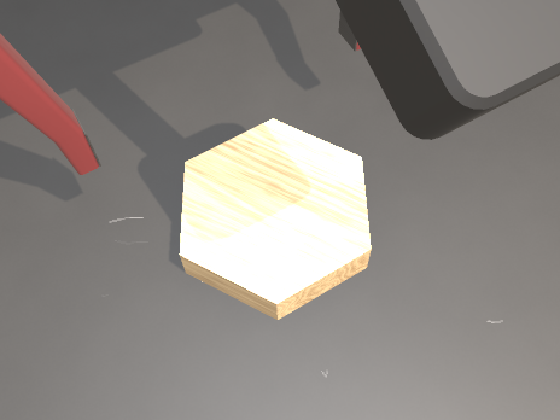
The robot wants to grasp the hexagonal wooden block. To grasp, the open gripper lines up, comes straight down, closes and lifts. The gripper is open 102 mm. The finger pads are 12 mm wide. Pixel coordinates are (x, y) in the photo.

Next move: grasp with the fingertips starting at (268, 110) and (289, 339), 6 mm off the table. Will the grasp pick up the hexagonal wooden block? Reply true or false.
true
